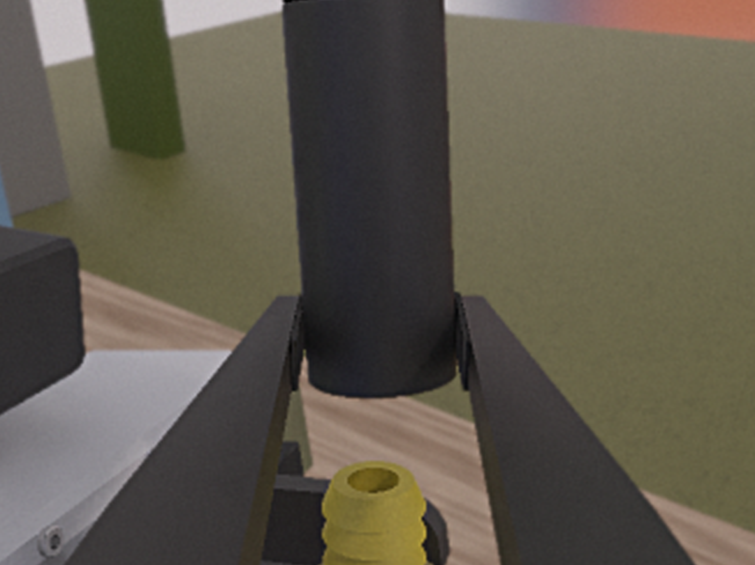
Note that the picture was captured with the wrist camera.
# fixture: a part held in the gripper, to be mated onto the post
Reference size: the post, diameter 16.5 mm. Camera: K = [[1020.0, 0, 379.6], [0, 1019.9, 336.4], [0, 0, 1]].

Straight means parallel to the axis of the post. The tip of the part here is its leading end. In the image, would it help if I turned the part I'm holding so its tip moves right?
No
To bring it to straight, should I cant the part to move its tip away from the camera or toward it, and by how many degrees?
Tip away from the camera, 6°
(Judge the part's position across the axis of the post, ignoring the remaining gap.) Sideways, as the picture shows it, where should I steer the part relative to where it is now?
Further left
